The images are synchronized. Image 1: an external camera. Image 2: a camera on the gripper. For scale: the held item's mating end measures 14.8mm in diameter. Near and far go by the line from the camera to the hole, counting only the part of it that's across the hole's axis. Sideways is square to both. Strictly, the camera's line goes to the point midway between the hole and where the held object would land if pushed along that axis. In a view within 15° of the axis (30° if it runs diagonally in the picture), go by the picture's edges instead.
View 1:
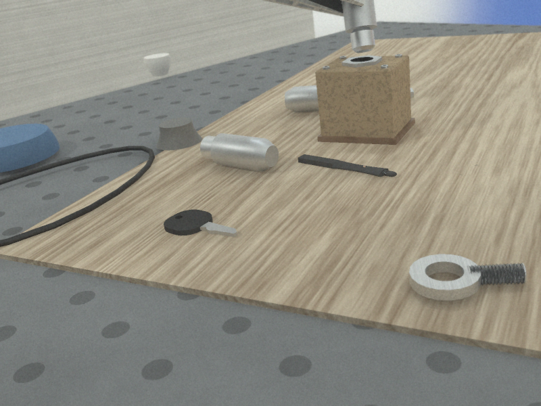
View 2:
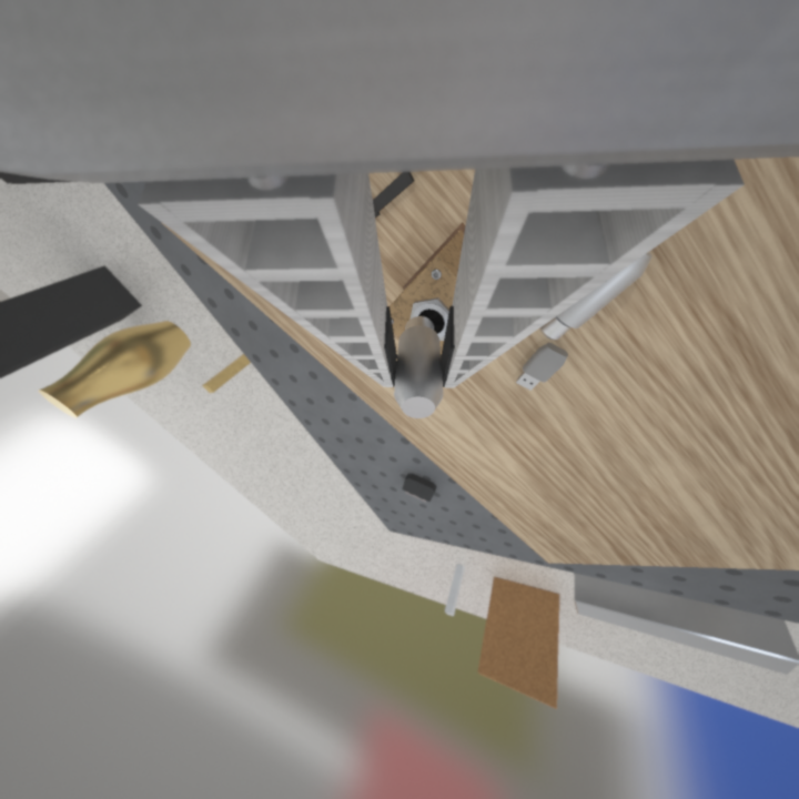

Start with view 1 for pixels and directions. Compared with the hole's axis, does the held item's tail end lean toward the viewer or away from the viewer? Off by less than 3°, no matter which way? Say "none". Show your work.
If it were straight, the held item would be seen about 79° from end-on
It's seen about 99° from end-on
Its tail end leans 99 - 79 = 20° away from the viewer, so its leading end points toward the viewer
Answer: away
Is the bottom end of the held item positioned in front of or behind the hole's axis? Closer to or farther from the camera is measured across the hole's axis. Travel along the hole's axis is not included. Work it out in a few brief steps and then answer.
View 1: leading end at [364, 51], hole at [361, 59]
View 2: leading end at [419, 326], hole at [431, 322]
Let g be the gap along the axis, d the offset away from view 1's camera, and s the offset to the right in view 1
s ≈ 1.7 mm
In view 1 it looks 5.1 mm out along the axis: 0.98 g + 0.19 d = 5.1
In view 2 it looks -3.8 mm across the axis (right is positive): 1.0 d + 0.09 s = -3.8
Solving: g = 6.0 mm, d = -4.0 mm
Answer: in front
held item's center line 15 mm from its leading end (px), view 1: [361, 27]
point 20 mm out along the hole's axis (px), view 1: [359, 28]
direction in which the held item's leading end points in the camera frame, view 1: [0.14, 0.99, 0.06]
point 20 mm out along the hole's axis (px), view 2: [418, 342]
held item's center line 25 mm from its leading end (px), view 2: [419, 357]
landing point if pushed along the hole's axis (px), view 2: [423, 321]
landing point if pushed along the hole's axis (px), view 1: [364, 60]
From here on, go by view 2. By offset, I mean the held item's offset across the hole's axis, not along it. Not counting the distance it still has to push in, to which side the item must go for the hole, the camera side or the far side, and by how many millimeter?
To the camera side, 2.2 mm.
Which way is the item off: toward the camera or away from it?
Away from the camera, 2.2 mm.
